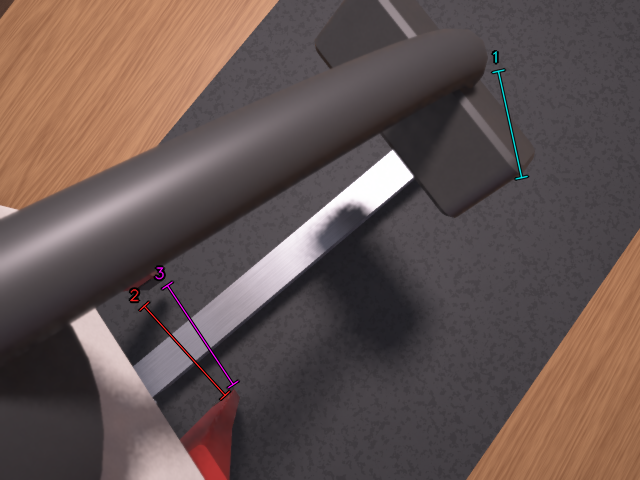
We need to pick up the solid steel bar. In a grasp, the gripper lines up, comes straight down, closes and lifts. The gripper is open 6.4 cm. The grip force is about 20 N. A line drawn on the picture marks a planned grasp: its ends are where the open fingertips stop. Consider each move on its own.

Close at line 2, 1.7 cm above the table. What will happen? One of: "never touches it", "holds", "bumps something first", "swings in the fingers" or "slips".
swings in the fingers

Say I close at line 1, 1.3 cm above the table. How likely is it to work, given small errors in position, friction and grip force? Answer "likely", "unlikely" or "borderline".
unlikely
